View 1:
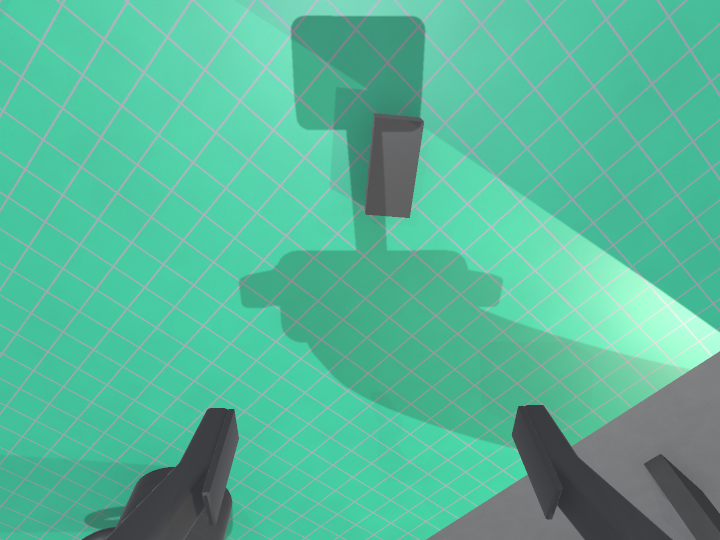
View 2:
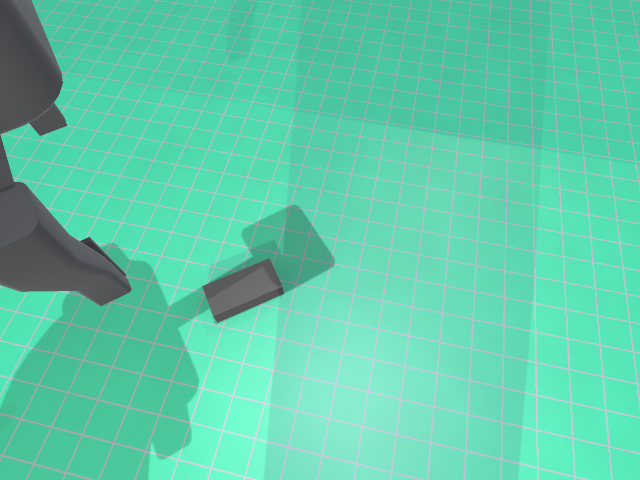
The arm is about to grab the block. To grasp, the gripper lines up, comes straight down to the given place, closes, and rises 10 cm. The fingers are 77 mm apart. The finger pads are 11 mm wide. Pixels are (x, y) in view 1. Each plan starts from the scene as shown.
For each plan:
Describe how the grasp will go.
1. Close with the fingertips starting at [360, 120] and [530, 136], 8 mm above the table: It slips out as the fingers close.
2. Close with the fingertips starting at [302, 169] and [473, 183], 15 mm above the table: The fingers miss it, and close on air.
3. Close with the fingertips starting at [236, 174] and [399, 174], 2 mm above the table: A finger hits the block on the way in.
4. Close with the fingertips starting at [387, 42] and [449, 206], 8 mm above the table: It slips out as the fingers close.
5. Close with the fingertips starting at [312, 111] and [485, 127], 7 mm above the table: It's held firmly, and lifts cleanly.
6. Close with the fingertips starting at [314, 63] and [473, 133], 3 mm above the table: It slips out as the fingers close.
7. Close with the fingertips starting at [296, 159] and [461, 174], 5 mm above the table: It's held firmly, and lifts cleanly.
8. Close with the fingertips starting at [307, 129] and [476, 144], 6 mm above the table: It's held firmly, and lifts cleanly.
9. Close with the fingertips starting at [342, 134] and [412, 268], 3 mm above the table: A finger catches its edge, and pushes it aside.
